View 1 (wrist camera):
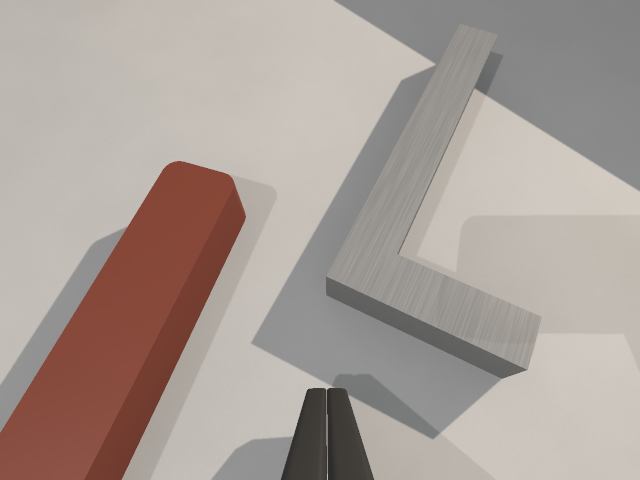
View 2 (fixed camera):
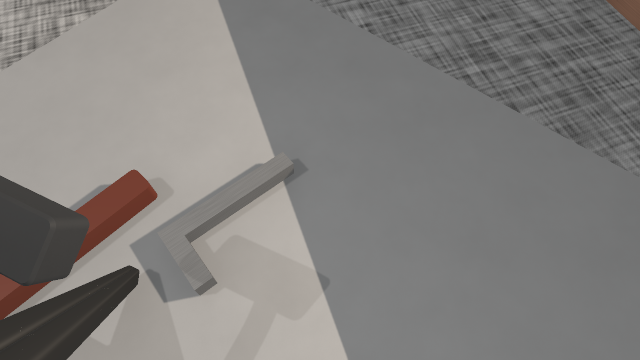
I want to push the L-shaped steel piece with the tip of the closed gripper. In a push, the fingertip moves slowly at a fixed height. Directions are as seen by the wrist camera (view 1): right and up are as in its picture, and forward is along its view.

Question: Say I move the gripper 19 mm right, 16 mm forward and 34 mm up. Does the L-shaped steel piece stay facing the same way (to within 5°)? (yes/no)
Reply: yes

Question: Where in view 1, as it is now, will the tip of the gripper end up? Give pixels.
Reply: (386, 276)

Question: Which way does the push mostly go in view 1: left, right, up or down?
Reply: up

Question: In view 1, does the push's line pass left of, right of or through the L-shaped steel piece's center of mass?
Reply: Through it

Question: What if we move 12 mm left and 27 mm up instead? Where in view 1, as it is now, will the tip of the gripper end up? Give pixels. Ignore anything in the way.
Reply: (284, 307)
